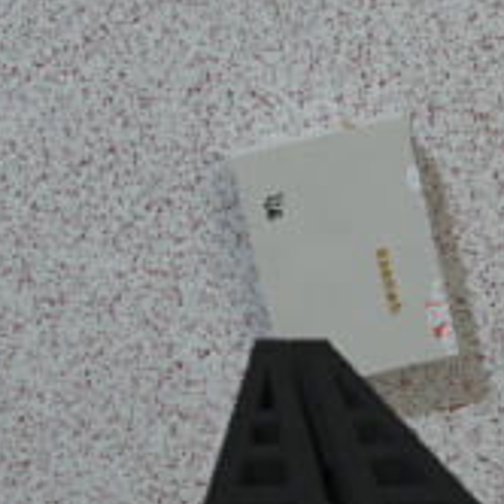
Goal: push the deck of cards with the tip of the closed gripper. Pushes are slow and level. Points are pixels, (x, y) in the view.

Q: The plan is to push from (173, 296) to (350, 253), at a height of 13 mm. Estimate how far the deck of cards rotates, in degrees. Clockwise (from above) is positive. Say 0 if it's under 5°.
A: 0

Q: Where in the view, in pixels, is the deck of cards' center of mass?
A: (341, 250)
